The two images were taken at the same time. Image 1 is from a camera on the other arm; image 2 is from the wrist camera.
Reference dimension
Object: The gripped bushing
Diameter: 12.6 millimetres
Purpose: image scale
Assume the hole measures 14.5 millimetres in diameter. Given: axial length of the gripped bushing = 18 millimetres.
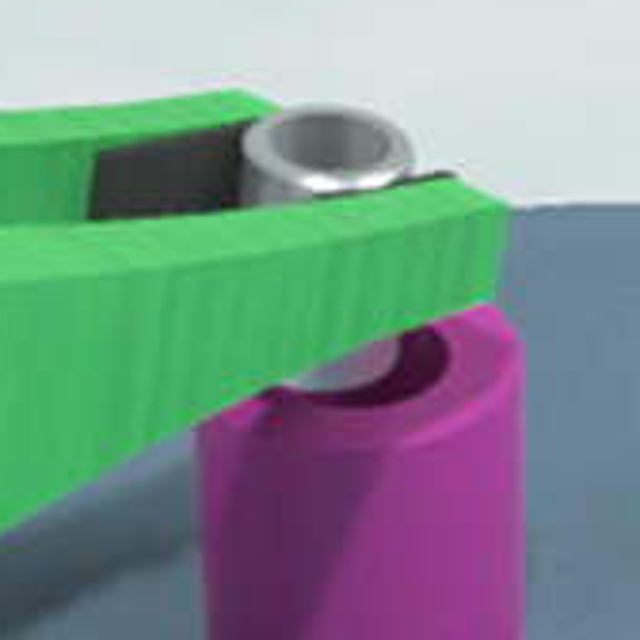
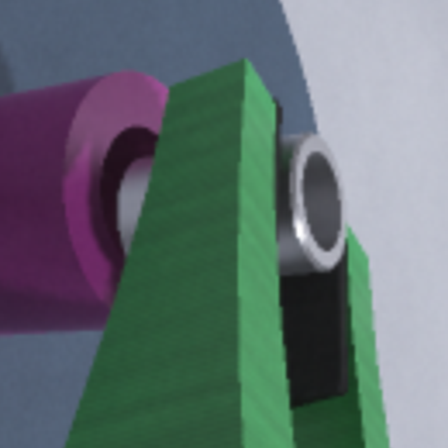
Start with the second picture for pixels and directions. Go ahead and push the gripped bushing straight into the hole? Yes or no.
No. Swing the gripped bushing's rear end 6° towards the camera, pivoting on its leading end. Shift the gripped bushing 2.5 mm up in the image and 3.2 mm away from the camera. Then slide it straight in.
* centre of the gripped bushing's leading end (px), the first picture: [314, 345]
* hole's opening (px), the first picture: [356, 357]
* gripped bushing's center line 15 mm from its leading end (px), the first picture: [327, 172]
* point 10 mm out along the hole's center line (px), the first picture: [353, 245]
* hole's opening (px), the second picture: [144, 198]
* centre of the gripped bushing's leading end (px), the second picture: [152, 222]
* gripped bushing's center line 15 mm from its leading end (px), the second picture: [296, 204]
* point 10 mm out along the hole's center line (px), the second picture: [230, 187]
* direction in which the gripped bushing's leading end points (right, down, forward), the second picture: [-0.92, 0.12, 0.37]
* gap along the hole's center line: 2.8 mm
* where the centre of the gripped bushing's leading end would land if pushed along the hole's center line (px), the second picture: [128, 225]
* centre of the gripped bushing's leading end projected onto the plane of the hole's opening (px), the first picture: [315, 376]
